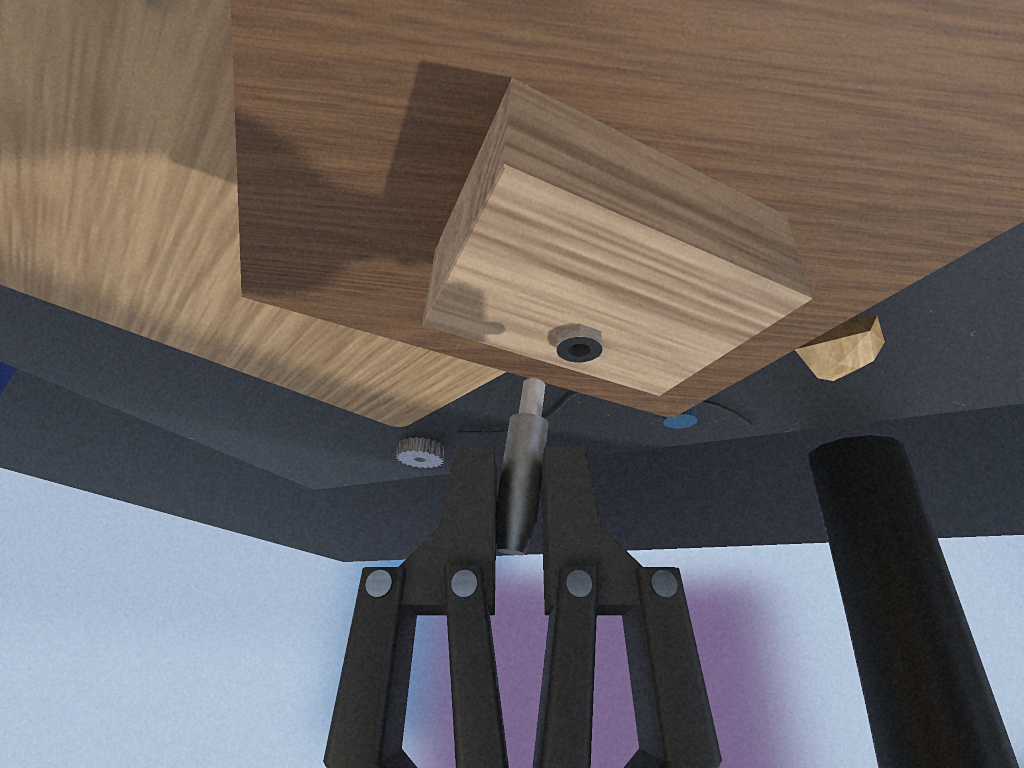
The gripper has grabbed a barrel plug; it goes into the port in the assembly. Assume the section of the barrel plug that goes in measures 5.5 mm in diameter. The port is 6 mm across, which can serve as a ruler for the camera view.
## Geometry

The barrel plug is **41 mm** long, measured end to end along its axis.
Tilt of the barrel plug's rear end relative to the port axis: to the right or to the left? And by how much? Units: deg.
Left, 5°

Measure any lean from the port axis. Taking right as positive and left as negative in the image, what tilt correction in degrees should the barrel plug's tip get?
-5°

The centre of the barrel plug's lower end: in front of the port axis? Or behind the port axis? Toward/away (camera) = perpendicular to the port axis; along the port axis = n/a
In front

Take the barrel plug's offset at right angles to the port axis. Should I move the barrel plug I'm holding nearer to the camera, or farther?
I should move it farther.

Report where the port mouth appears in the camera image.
(579, 350)

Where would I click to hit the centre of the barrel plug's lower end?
(534, 381)

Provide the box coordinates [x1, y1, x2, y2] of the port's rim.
[567, 343, 590, 356]

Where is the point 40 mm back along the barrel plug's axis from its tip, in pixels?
(511, 546)

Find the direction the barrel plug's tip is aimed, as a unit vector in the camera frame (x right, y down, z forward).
[0.14, -0.88, 0.46]

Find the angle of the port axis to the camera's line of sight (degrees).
56°

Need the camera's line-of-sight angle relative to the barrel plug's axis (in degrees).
62°

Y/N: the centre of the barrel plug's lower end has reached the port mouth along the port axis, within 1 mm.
No

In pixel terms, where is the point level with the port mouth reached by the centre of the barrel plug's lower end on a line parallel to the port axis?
(536, 343)

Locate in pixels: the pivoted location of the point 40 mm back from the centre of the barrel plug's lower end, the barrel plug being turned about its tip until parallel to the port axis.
(528, 546)
